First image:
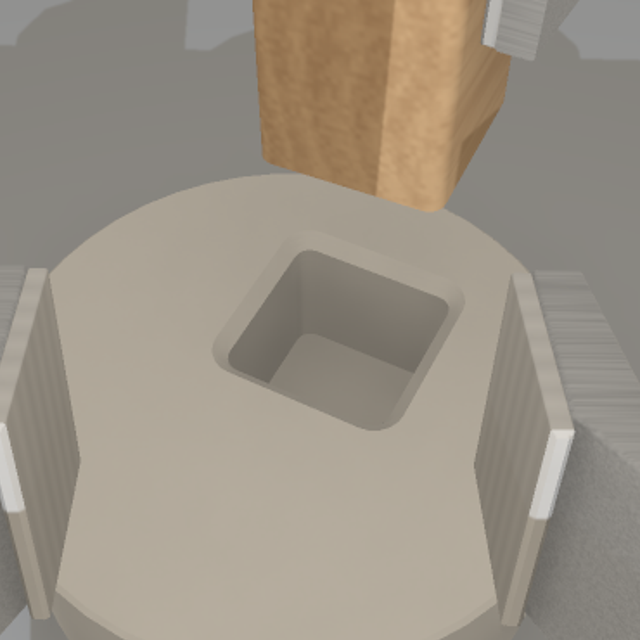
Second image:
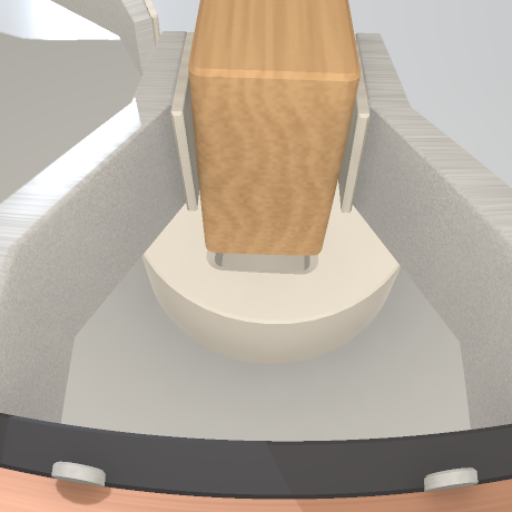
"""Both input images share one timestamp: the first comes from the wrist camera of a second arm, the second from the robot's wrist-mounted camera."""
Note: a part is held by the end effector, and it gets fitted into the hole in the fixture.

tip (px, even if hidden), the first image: [384, 130]
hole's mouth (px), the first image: [339, 323]
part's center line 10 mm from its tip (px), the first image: [388, 62]
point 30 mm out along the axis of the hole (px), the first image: [344, 160]
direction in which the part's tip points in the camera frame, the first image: [0.05, 0.57, 0.82]
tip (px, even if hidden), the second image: [264, 207]
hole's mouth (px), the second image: [264, 225]
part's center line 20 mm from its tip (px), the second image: [268, 146]
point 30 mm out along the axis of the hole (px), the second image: [266, 149]
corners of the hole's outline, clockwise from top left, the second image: [222, 186], [310, 190], [310, 267], [213, 262]
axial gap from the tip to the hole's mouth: 0.0248 m
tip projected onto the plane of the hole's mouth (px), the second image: [262, 264]
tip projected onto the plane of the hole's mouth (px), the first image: [375, 264]
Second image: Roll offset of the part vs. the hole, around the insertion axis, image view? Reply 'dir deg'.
ccw 2
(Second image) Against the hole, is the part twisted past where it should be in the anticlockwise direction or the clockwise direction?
anticlockwise
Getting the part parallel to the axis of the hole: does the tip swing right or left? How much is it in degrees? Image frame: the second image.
1 degree right
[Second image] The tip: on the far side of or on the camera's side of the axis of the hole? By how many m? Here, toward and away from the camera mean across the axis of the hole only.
0.0118 m to the camera's side
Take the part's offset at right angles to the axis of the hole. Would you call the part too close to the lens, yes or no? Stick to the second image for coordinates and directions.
Yes
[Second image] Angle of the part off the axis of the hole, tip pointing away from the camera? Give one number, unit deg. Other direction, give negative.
1
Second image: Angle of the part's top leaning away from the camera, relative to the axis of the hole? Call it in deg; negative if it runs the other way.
-1
